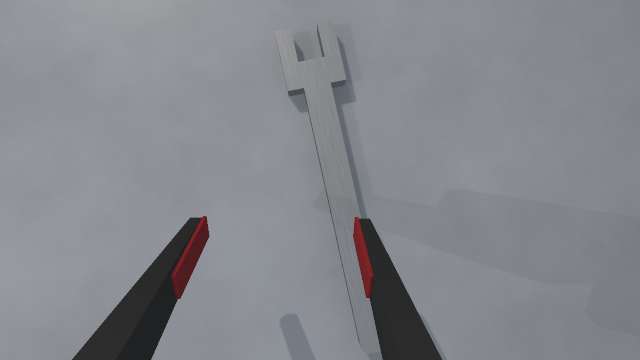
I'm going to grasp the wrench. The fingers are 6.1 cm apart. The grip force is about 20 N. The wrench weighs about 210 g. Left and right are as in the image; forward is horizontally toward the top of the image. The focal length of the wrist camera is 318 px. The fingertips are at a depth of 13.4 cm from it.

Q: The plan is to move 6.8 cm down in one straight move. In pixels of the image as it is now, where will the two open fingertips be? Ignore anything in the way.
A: (241, 217) and (337, 218)

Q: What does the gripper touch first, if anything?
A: The wrench

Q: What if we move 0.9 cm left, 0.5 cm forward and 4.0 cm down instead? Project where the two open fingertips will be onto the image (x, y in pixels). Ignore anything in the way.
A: (213, 211) and (325, 211)
